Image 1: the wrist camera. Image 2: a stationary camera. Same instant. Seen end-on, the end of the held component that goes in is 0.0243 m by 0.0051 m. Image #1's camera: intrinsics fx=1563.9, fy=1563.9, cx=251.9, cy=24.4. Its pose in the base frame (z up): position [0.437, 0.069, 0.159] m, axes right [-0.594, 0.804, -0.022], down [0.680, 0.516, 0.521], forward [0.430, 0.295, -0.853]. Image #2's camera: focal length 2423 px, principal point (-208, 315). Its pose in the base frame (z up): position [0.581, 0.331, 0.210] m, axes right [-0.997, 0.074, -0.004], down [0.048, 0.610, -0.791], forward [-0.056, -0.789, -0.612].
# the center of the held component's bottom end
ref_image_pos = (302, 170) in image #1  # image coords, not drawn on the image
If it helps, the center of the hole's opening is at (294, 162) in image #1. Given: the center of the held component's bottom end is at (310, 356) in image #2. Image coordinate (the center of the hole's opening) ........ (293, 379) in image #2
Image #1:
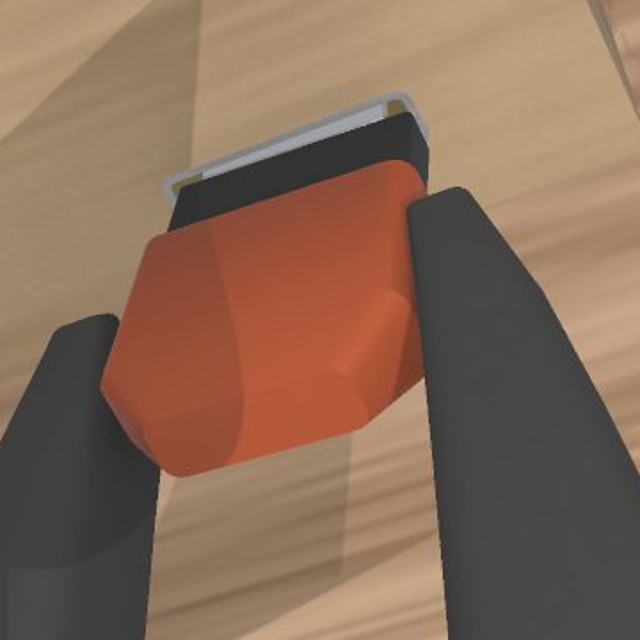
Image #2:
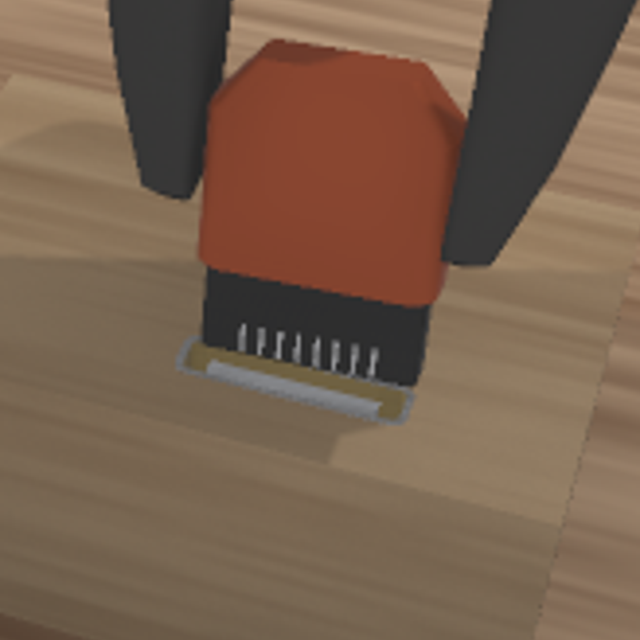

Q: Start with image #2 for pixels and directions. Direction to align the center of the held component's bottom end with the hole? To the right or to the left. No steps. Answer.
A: left
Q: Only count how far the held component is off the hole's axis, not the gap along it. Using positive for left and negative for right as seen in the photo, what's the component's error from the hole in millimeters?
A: -1.4 mm
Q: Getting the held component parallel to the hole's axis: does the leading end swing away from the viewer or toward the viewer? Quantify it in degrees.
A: away, 7 degrees
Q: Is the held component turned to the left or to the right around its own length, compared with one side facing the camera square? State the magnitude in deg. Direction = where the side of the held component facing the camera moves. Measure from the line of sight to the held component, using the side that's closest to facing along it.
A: left, 10 degrees
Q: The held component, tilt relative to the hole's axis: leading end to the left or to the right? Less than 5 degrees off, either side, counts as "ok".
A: ok
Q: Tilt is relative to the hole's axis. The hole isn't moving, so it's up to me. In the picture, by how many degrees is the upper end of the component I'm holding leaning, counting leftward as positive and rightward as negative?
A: 2°
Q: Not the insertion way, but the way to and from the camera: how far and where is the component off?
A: 0.7 mm too far from the camera
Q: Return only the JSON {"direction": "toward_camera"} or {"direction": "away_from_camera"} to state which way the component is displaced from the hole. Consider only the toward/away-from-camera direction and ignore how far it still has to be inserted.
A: {"direction": "away_from_camera"}
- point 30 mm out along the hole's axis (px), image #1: (294, 383)
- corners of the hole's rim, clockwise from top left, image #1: (168, 185), (400, 96), (423, 139), (193, 225)
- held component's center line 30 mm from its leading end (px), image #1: (264, 372)
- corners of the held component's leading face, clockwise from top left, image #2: (210, 325), (424, 367), (415, 389), (198, 345)
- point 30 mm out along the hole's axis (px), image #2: (328, 159)
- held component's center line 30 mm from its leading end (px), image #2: (337, 114)
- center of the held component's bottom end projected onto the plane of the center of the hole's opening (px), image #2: (307, 377)
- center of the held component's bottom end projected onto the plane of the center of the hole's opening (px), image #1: (302, 151)
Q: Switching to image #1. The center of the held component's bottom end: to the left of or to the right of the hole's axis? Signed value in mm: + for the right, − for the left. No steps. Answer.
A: 0.8
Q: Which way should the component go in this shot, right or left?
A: It should go left.
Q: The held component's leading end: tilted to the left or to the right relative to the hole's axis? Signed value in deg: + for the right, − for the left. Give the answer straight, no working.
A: 6
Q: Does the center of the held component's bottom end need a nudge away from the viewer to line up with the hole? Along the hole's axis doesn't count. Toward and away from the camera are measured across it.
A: yes
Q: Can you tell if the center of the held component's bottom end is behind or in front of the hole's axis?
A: in front
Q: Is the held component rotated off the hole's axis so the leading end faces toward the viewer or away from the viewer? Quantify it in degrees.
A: away, 5 degrees
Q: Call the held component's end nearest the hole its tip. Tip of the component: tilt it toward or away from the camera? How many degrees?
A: Toward, 5°
